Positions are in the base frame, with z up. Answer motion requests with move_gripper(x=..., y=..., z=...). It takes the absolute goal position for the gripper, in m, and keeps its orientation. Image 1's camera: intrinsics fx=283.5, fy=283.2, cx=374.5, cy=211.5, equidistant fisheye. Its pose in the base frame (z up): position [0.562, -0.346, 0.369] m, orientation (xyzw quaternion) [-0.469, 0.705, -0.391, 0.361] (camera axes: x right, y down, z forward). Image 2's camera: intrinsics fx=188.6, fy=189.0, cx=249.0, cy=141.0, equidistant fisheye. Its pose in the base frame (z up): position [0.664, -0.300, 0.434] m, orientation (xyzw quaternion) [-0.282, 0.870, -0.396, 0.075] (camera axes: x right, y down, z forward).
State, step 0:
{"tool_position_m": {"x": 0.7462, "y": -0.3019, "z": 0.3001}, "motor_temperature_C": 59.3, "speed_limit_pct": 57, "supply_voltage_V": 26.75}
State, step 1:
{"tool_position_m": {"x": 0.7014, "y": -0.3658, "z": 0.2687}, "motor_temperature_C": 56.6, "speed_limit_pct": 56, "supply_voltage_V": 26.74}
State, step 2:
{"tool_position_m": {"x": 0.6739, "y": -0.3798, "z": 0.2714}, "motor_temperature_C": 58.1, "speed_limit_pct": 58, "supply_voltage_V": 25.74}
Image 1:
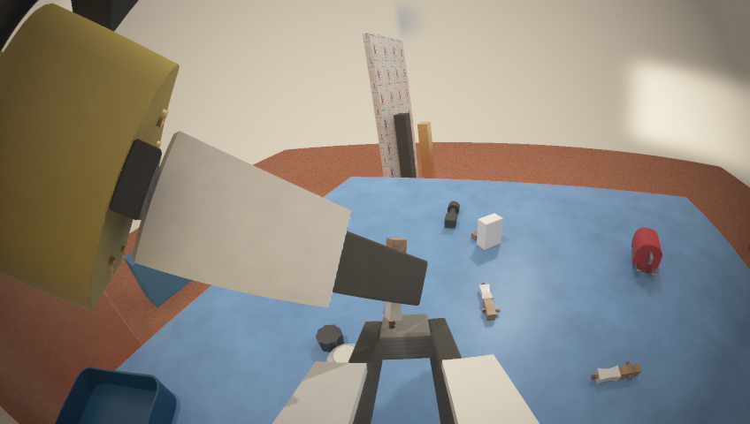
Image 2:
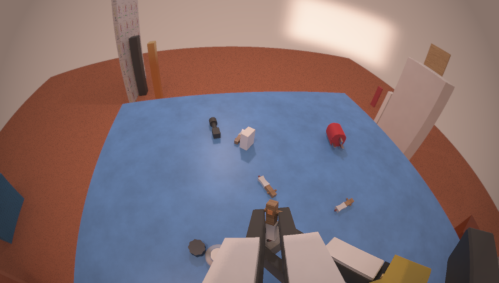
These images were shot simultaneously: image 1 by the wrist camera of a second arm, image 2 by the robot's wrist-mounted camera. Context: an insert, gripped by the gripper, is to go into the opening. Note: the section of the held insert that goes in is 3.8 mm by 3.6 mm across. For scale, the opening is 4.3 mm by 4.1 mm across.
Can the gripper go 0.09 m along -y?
move_gripper(x=0.6739, y=-0.4698, z=0.2714)
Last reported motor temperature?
58.1 C
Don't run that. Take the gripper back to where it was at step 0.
move_gripper(x=0.7462, y=-0.3019, z=0.3001)
